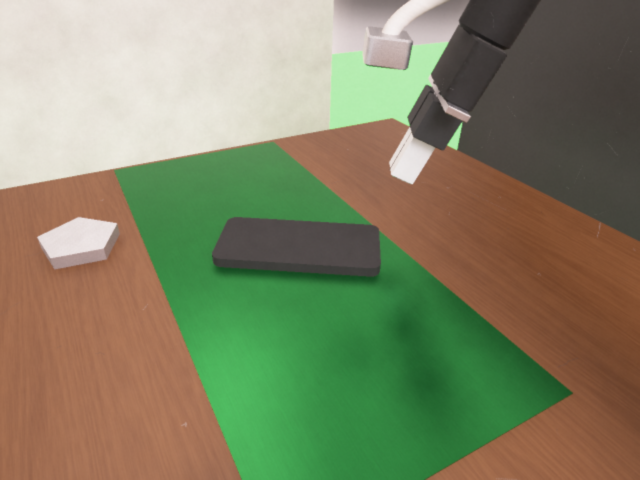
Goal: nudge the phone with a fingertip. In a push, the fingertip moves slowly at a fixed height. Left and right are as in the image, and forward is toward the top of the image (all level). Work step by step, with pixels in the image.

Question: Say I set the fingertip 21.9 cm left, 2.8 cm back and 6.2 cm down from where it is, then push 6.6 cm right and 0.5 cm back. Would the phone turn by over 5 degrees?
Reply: Center of mass: (299, 244)
Path: (181, 237) to (245, 241)
The line of the push goes through the center of mass.
That leaves almost no lever to turn it.
Answer: No
